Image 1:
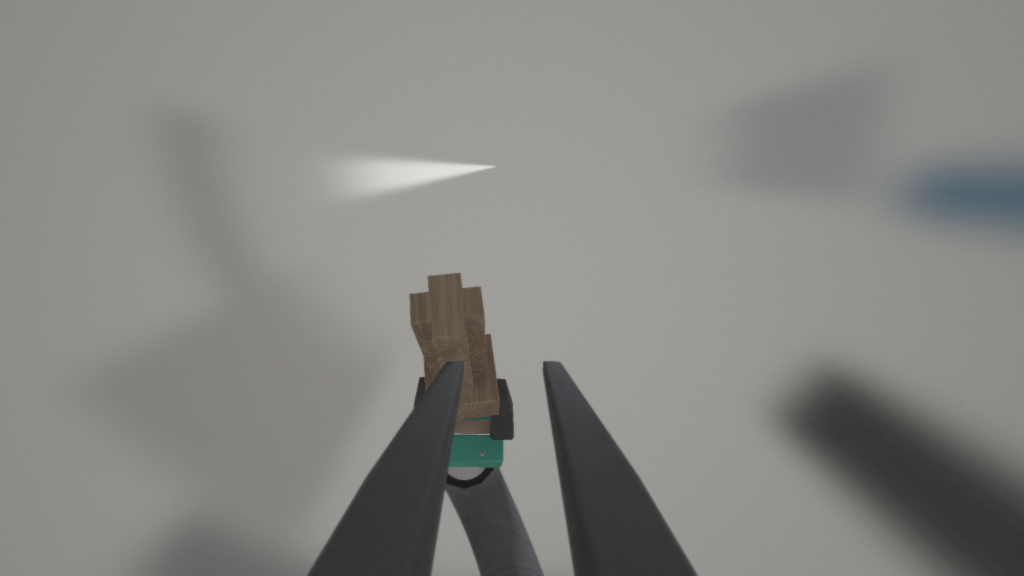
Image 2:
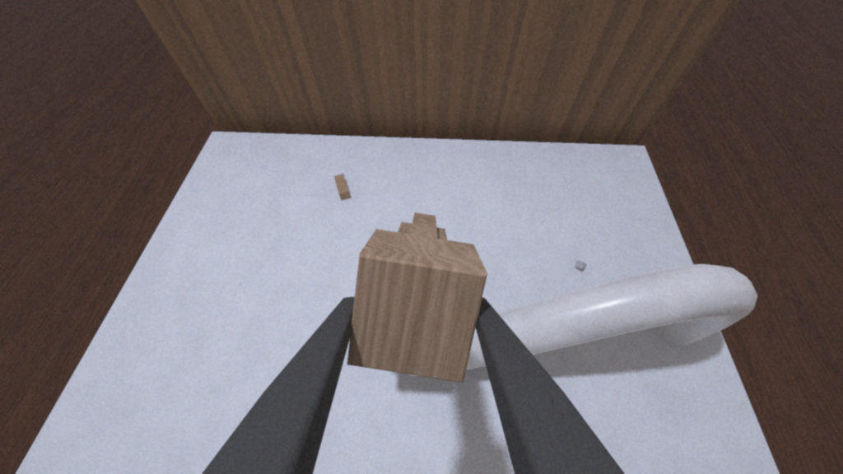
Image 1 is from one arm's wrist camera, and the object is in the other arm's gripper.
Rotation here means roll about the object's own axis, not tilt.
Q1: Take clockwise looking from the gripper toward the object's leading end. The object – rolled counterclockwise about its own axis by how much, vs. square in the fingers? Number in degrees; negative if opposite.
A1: -8

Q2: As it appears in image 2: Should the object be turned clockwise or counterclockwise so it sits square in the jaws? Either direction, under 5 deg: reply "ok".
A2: Counterclockwise

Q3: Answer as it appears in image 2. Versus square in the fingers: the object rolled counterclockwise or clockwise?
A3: Clockwise
